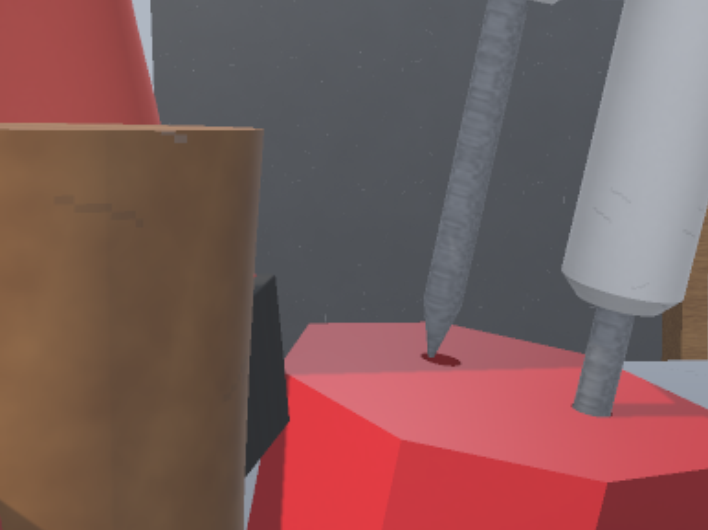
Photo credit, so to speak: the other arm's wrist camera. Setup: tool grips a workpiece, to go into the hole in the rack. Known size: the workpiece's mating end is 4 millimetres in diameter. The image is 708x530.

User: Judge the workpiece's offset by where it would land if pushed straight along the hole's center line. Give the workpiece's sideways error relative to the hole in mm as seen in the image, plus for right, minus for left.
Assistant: -1.1 mm
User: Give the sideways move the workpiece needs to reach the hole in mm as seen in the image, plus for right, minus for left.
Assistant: +1.1 mm
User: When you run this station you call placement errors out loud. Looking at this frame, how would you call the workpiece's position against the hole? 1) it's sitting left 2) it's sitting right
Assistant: 1
